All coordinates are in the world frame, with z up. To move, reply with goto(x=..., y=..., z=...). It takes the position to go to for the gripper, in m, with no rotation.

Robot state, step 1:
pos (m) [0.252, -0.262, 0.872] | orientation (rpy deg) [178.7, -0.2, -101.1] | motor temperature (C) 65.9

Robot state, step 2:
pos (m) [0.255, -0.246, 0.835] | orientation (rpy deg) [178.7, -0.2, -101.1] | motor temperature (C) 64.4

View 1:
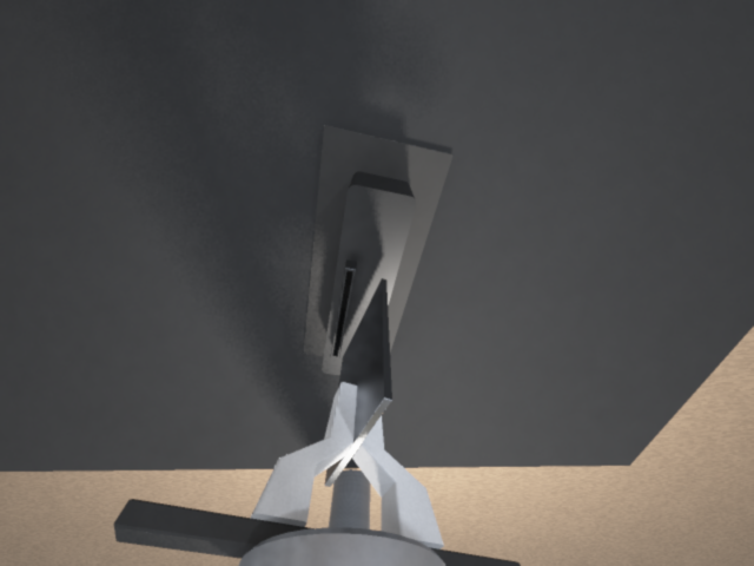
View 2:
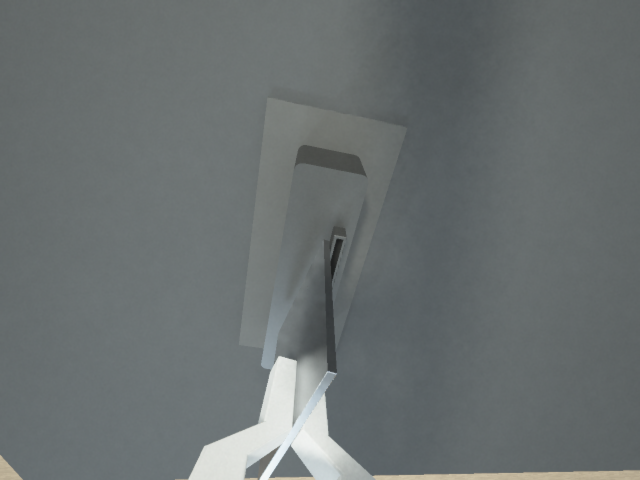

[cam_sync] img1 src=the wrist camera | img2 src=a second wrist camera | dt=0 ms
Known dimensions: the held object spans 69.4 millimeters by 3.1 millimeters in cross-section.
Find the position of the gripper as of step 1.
[0.252, -0.262, 0.872]
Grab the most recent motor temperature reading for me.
64.4 C
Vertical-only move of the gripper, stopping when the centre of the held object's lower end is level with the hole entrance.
goto(x=0.255, y=-0.246, z=0.834)
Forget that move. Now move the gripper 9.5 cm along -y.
goto(x=0.255, y=-0.341, z=0.835)
